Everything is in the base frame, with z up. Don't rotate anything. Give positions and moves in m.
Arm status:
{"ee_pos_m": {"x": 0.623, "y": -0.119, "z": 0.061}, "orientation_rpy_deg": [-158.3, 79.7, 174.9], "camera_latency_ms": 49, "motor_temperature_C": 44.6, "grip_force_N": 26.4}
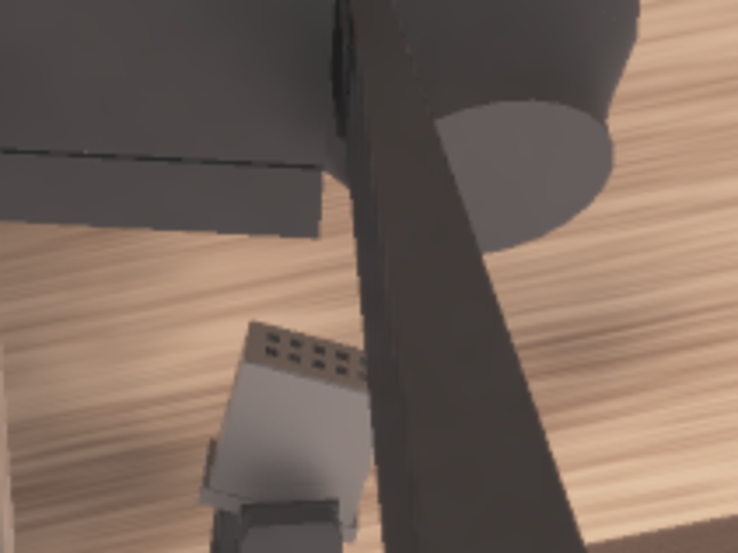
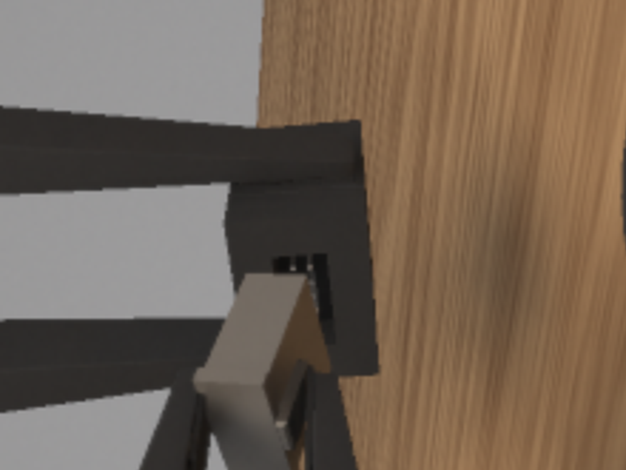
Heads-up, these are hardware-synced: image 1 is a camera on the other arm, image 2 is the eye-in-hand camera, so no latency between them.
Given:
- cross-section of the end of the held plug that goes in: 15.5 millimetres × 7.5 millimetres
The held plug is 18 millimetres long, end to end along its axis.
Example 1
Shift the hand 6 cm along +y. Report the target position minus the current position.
{"x": 0.000, "y": 0.060, "z": 0.000}
